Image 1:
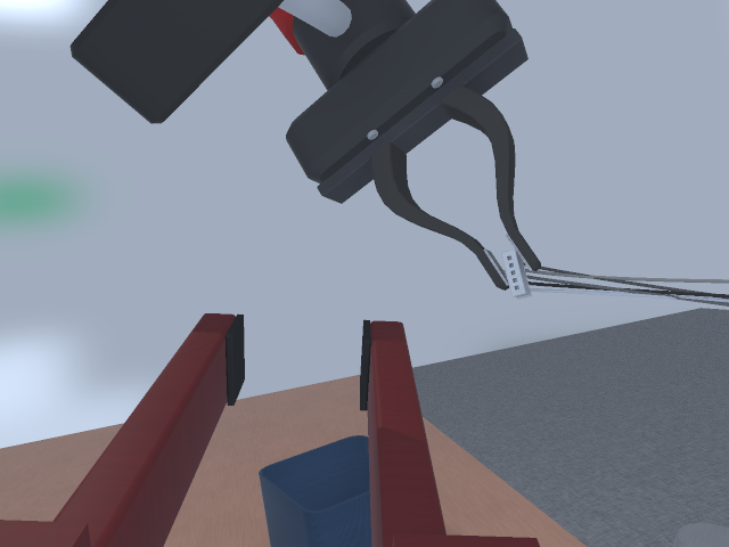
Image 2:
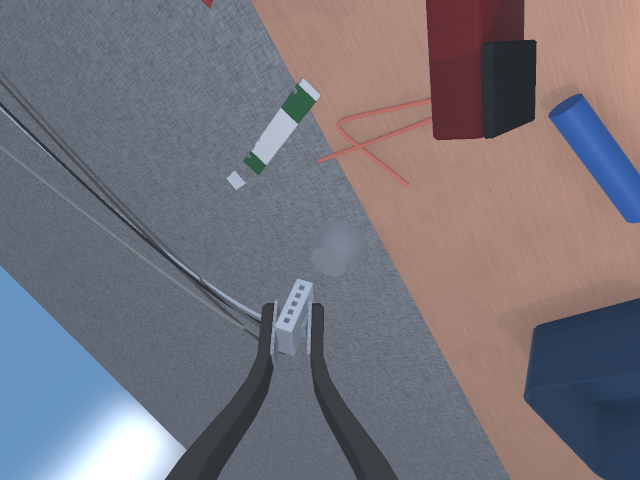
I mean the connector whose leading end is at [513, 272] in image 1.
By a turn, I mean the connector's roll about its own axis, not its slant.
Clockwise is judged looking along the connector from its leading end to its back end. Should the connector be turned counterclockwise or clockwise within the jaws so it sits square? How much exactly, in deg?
19.2 deg counterclockwise
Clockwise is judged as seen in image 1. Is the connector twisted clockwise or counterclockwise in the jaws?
clockwise
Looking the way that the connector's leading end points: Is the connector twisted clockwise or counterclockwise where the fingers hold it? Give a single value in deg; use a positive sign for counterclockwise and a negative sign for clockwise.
+19.2
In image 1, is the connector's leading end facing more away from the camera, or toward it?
toward
